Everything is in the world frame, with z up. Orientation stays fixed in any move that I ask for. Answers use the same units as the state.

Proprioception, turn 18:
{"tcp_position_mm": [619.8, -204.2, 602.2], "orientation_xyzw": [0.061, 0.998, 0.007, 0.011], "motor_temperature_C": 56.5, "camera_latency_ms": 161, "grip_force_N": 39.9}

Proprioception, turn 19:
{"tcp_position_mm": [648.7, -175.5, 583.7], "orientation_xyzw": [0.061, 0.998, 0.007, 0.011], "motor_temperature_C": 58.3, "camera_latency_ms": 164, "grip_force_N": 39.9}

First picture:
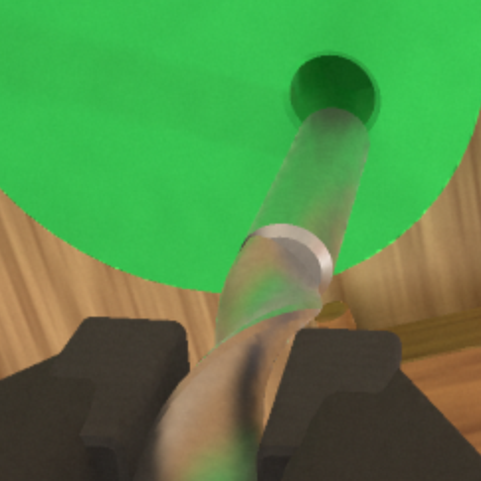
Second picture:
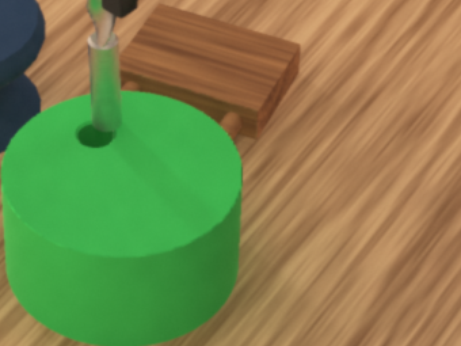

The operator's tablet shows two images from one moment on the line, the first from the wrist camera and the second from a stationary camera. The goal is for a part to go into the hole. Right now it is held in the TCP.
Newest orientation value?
[0.061, 0.998, 0.007, 0.011]
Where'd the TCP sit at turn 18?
[619.8, -204.2, 602.2]
